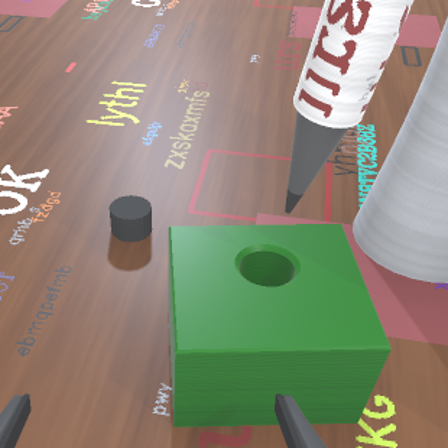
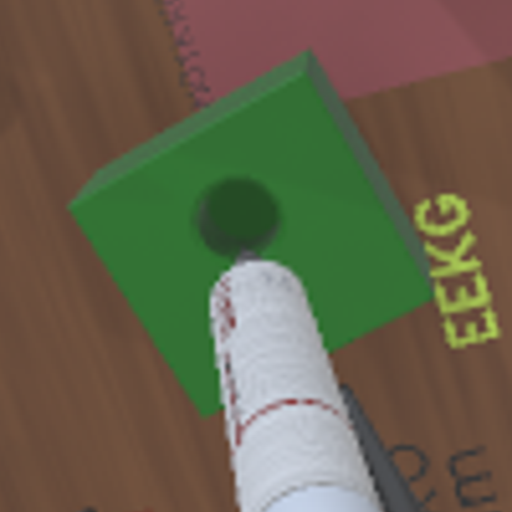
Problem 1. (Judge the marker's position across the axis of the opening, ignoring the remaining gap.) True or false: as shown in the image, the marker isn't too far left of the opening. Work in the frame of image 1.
True
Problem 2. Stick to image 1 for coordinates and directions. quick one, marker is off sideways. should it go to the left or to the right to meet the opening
to the left
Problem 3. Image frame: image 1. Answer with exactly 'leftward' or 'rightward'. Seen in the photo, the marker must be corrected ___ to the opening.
leftward
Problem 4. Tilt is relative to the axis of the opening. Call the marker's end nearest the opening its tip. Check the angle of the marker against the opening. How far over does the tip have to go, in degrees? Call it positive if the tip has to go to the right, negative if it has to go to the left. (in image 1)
+8°
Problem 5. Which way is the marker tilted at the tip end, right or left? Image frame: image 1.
Left
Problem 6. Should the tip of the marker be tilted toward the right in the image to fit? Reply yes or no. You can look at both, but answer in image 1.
yes
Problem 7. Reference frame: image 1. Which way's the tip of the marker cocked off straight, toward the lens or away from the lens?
Away
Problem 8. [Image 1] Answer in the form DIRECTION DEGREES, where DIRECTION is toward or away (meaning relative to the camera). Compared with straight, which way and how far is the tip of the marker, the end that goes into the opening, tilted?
away 4
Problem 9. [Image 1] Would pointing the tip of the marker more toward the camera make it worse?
No
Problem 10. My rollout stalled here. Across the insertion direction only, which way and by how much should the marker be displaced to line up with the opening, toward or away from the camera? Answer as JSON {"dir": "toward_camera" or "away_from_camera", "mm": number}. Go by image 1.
{"dir": "away_from_camera", "mm": 1.2}
